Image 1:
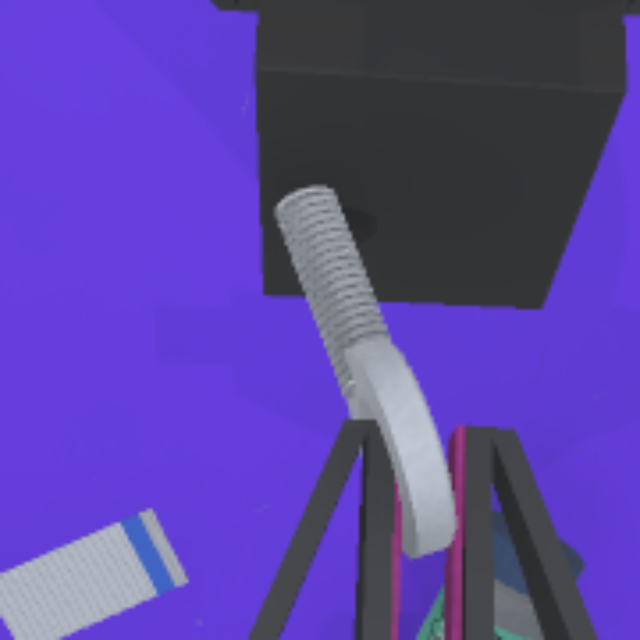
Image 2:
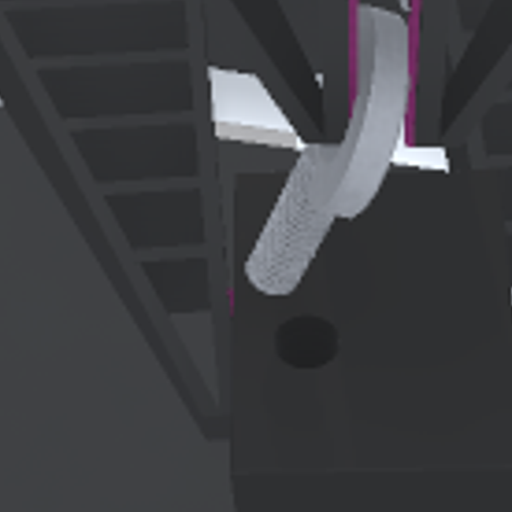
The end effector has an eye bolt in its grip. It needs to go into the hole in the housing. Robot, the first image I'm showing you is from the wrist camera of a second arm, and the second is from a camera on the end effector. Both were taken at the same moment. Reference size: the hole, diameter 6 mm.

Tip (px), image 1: (304, 202)
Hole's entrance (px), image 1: (341, 225)
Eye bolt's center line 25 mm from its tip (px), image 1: (417, 499)
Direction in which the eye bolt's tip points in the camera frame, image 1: [-0.35, -0.89, 0.28]
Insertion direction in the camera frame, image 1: [0.01, -0.93, 0.36]
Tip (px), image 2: (271, 274)
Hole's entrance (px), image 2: (306, 341)
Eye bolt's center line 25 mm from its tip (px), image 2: (375, 77)
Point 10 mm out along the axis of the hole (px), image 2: (303, 267)
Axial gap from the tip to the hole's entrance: 1.7 mm
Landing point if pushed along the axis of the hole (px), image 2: (272, 287)
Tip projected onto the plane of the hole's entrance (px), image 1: (305, 182)
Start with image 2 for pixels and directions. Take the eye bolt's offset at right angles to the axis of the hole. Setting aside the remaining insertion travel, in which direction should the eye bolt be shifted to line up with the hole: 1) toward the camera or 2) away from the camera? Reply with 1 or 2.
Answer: 1
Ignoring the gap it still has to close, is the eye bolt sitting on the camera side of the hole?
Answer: No
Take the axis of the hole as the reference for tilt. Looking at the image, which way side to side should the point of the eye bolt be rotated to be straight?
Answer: Right
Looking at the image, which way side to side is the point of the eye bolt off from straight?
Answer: Left
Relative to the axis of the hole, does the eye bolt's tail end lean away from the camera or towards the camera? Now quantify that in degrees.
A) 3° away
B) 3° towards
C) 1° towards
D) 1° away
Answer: B
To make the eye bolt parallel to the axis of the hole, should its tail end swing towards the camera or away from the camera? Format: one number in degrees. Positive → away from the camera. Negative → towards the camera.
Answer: 3
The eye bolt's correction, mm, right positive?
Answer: 2.7 mm
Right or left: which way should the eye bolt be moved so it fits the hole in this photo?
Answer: right
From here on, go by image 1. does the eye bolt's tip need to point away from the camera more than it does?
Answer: yes
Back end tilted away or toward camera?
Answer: away
